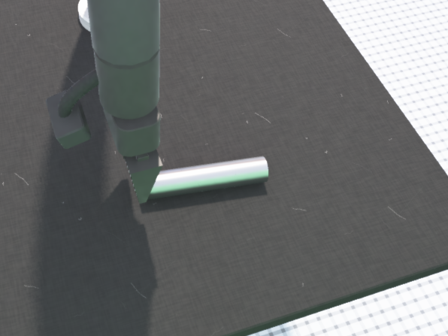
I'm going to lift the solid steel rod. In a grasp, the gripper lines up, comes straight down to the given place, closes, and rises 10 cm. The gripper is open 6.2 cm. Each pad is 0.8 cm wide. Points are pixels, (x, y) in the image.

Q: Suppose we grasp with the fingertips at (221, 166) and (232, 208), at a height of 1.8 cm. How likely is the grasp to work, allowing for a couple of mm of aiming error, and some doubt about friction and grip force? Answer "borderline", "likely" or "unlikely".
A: unlikely
